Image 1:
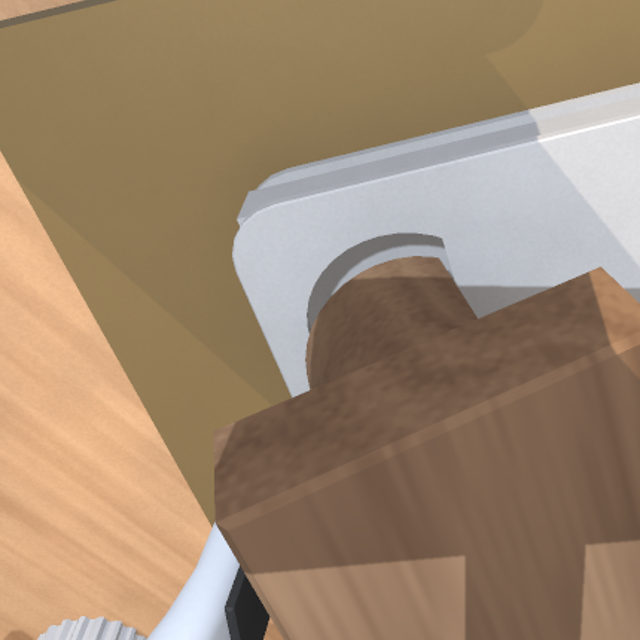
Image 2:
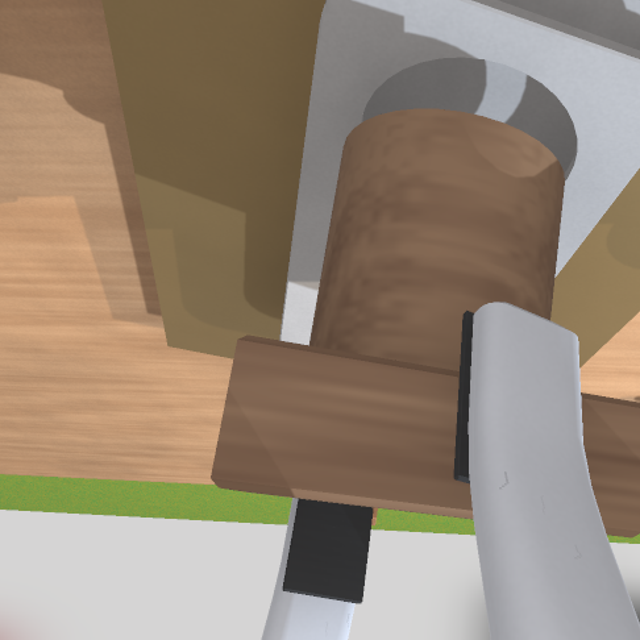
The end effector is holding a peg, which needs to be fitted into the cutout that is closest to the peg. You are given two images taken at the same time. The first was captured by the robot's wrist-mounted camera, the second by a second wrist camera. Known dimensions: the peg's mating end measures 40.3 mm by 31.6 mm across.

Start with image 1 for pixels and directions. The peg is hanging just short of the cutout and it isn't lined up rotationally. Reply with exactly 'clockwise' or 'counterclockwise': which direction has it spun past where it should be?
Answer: counterclockwise
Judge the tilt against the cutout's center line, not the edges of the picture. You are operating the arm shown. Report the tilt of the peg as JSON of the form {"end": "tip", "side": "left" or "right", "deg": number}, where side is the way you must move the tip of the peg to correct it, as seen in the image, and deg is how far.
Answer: {"end": "tip", "side": "right", "deg": 13}
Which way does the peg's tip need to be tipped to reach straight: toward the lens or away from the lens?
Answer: Toward the lens, by 6°.
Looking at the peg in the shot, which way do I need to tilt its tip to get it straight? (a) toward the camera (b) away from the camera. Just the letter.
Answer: a
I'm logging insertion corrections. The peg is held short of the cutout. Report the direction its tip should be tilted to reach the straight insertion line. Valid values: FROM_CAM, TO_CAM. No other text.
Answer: TO_CAM
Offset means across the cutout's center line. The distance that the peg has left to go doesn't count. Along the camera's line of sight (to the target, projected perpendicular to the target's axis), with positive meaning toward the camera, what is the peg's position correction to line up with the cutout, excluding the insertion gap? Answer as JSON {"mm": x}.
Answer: {"mm": 2}
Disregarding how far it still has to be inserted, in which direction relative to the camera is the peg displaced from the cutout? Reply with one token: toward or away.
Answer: away
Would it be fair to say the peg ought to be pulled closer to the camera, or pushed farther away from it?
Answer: pulled
